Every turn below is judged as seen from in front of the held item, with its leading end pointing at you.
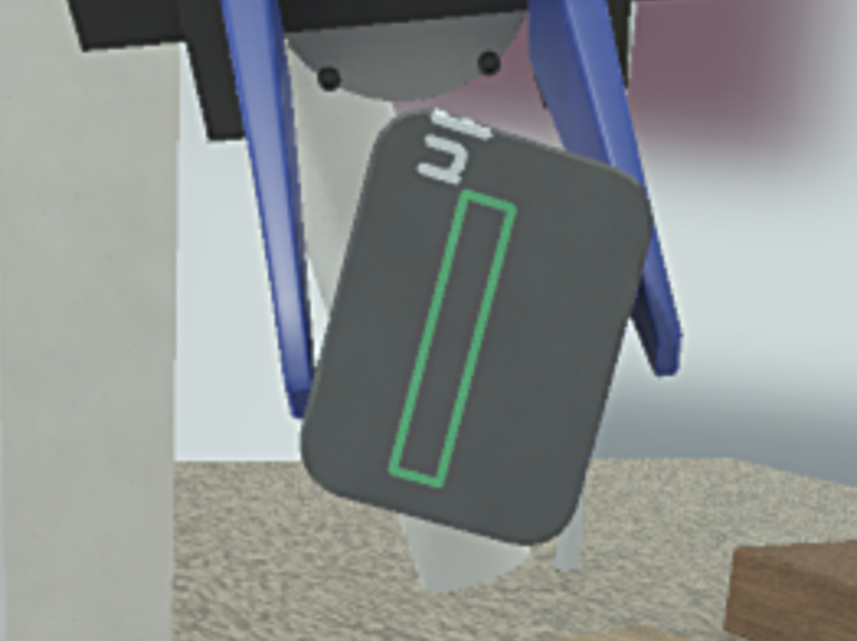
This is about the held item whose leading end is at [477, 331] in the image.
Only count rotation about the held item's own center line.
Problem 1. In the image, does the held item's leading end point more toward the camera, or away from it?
toward

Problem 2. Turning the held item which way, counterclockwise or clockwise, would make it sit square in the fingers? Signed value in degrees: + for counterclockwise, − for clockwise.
22.8
